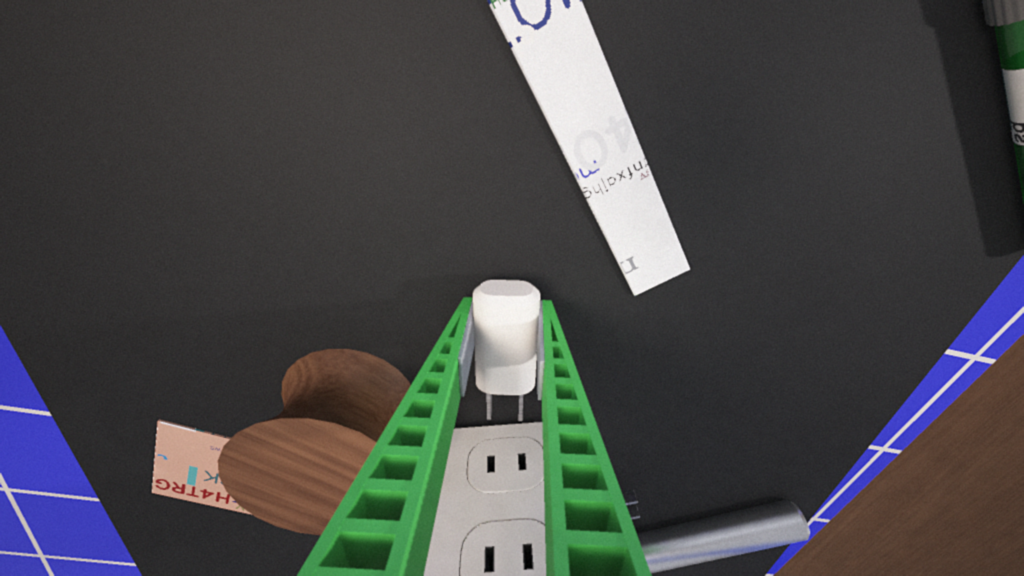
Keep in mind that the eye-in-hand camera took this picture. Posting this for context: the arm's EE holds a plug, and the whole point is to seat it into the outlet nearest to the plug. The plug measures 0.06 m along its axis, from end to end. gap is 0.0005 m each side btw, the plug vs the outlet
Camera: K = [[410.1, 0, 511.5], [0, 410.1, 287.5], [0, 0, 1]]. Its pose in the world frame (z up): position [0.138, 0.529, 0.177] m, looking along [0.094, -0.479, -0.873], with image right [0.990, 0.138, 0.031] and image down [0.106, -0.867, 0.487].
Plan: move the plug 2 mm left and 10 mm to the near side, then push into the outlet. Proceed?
No. Tilt the plug's tail end 5° left, pivoting on its tip. Roll it 4° counterclockwise, as seen from its tail end. Then make that move, and push it straight in.
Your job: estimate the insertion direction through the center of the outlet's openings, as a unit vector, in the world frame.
[0.21, -0.98, 0.00]
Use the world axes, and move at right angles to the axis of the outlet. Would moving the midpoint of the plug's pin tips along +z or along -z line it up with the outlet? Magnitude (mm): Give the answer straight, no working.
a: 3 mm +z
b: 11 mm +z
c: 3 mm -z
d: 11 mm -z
b
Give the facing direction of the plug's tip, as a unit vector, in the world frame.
[0.12, -0.99, 0.00]
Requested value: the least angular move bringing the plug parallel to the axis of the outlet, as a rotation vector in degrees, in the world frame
[0, 0, 5]
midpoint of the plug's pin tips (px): [505, 415]
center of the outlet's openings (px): [506, 462]
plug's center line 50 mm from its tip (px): [506, 312]
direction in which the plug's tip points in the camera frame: [-0.02, 0.87, 0.49]
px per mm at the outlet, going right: 2.5
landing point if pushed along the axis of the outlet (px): [508, 441]
